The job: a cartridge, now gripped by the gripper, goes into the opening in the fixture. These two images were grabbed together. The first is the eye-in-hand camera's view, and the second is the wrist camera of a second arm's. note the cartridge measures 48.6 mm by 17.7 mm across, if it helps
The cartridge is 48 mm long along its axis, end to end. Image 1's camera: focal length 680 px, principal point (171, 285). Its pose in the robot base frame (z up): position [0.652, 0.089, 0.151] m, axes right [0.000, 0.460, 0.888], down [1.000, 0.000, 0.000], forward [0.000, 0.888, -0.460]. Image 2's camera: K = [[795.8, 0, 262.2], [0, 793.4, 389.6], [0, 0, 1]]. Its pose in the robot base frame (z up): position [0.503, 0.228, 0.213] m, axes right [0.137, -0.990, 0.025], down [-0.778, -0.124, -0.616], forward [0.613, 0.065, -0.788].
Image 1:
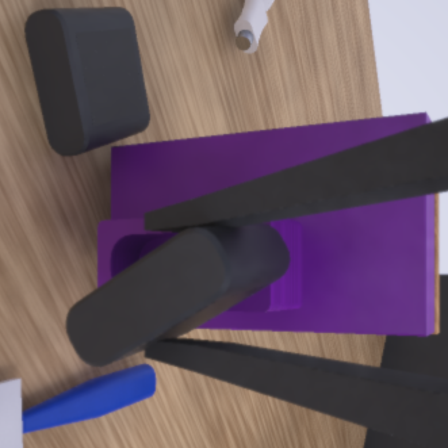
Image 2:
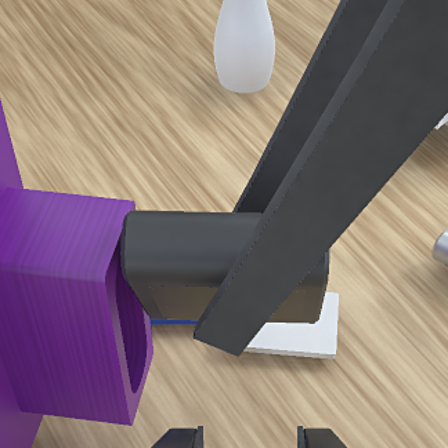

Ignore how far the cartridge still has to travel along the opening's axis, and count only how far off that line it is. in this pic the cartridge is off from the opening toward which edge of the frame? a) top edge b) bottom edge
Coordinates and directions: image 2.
a
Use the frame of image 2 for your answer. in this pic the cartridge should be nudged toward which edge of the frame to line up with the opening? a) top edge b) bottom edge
b
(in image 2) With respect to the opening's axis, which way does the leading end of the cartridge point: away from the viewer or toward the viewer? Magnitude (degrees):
toward, 3°
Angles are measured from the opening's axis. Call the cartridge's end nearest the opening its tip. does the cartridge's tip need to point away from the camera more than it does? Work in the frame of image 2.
yes
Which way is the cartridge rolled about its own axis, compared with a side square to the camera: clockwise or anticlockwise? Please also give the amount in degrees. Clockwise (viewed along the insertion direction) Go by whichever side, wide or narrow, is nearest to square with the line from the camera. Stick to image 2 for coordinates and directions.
clockwise, 17°
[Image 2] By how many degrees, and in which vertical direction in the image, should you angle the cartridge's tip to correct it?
5° up
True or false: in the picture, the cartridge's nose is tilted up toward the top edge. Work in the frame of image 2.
False
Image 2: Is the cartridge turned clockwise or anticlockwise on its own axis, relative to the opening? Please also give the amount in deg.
anticlockwise, 29°
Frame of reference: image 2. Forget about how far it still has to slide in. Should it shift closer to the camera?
No
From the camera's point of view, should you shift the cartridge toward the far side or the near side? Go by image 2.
The far side
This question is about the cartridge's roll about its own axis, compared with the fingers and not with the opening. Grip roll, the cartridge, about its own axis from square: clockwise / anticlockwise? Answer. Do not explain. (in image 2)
anticlockwise
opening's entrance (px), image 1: (178, 263)
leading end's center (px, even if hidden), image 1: (217, 281)
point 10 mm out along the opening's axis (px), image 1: (163, 262)
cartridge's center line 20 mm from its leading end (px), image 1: (190, 288)
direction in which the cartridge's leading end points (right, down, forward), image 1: [0.44, -0.10, 0.89]
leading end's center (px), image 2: (138, 268)
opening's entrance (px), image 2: (132, 320)
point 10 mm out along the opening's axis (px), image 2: (169, 325)
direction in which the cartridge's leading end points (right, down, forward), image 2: [-1.00, -0.03, 0.02]
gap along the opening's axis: 1.5 mm
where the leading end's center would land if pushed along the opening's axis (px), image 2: (132, 268)
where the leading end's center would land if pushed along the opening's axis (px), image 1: (219, 281)
